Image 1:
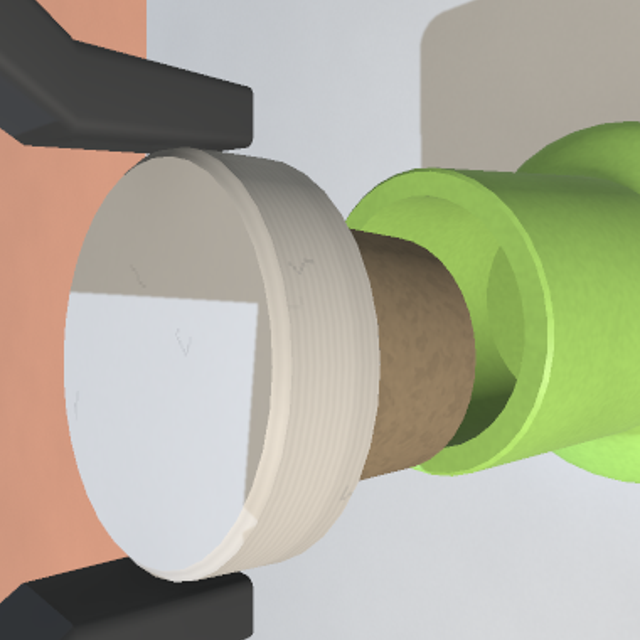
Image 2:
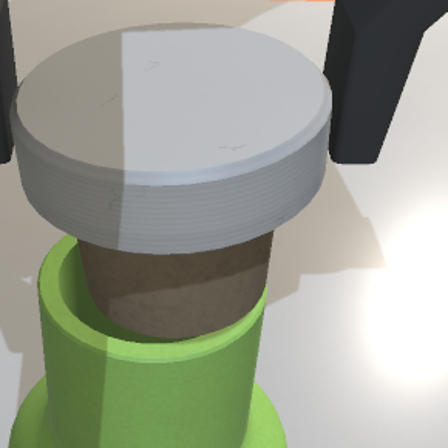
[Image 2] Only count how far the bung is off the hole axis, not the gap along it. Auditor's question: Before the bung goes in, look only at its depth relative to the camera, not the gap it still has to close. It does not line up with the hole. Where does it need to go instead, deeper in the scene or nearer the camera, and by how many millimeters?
Deeper in the scene, 2.4 mm

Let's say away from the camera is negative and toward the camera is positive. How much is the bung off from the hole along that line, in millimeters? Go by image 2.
+2.4 mm

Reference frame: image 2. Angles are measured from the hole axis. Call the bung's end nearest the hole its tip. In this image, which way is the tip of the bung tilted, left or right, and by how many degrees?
Right, 4 degrees

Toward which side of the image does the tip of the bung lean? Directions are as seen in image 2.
Right

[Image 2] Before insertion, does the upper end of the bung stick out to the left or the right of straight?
left

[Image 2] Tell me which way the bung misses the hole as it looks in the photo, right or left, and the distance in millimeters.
Right, 3.4 millimeters
